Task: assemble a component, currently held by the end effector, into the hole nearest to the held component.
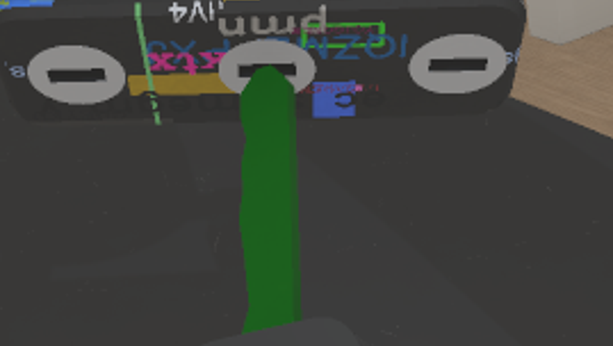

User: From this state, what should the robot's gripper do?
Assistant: Roll the component 25° clockwise, as seen from its rear end. Then slide it straight in.
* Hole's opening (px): x=266, y=70
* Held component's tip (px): x=267, y=71
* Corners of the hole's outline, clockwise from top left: x=237, y=64, x=295, y=62, x=295, y=75, x=238, y=77
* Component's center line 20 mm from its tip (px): x=268, y=213
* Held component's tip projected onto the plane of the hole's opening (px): x=267, y=70
